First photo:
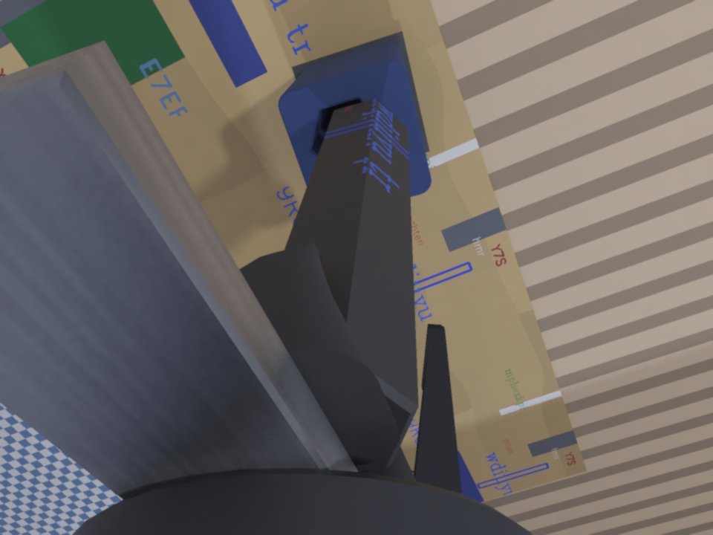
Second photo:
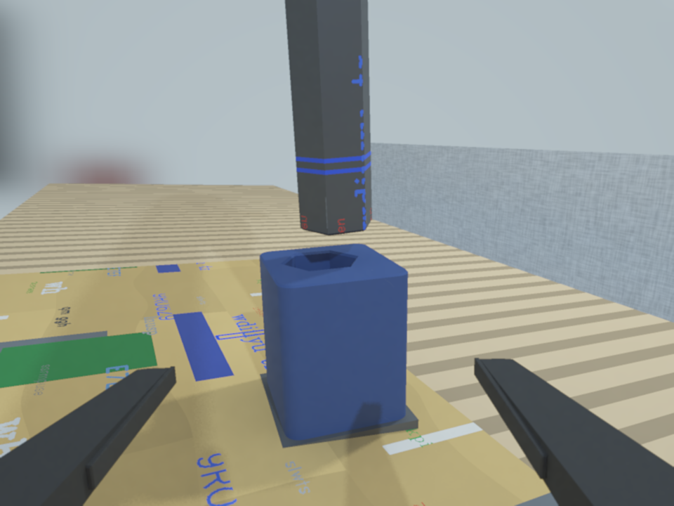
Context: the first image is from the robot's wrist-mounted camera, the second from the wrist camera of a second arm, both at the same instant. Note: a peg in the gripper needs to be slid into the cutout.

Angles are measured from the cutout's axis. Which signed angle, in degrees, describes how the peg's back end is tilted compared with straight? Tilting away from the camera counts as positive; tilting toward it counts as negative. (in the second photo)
-4°

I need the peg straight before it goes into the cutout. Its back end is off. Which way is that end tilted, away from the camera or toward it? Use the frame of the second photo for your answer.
Toward the camera.

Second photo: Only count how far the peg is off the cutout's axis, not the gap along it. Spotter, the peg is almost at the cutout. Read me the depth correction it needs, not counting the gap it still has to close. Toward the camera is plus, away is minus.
+3.9 mm

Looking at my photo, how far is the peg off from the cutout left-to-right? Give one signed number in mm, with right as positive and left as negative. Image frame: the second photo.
+7.8 mm

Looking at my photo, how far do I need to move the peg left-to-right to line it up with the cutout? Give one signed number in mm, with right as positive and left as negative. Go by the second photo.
-7.8 mm

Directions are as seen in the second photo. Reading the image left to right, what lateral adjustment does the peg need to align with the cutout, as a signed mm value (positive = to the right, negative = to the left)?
-7.8 mm
